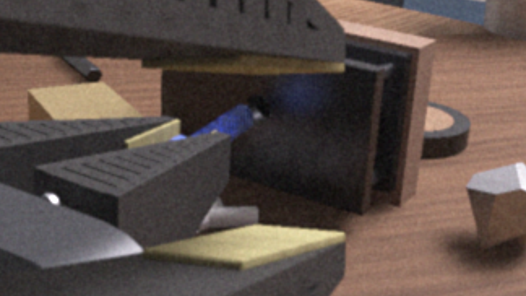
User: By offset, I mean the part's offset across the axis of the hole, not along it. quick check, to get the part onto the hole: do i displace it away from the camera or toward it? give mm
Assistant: toward the camera, 1.5 mm
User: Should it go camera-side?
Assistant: Yes.
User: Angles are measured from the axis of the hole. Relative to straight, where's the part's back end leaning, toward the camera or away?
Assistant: It's leaning away from the camera.
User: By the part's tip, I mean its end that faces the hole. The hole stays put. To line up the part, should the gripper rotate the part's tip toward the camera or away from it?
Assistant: Rotate the tip 5° away from the camera.
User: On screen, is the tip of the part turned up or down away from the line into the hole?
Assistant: up
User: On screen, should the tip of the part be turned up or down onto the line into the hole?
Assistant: down
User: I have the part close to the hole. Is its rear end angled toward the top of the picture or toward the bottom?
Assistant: Bottom
